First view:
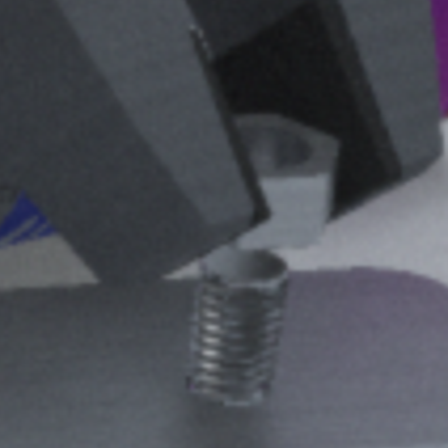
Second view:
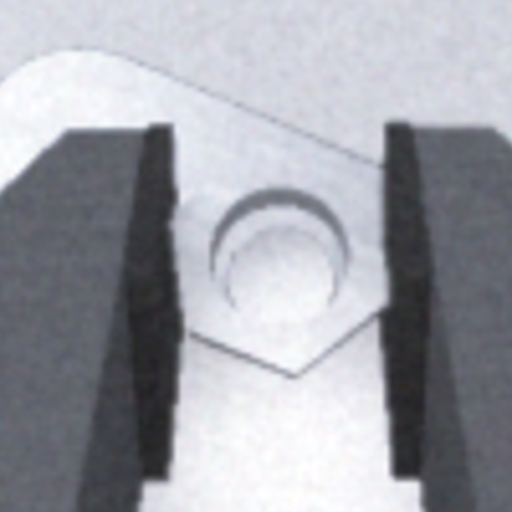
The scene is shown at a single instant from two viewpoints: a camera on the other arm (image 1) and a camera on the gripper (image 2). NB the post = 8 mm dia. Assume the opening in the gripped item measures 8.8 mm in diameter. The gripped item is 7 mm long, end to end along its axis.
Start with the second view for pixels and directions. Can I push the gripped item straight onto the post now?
Yes. It's lined up and straight, so guide it straight on.
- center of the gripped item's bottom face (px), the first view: (251, 217)
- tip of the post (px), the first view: (245, 263)
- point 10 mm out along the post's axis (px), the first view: (258, 160)
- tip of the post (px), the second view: (280, 280)
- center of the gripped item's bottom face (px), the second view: (280, 271)
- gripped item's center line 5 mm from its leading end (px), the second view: (279, 260)
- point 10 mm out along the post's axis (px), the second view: (279, 259)
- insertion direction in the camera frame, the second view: [-0.01, 0.11, 0.99]
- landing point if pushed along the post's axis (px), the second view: (280, 280)
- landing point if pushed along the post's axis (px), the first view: (245, 263)
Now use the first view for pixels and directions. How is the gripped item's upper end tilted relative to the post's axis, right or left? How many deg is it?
0 degrees
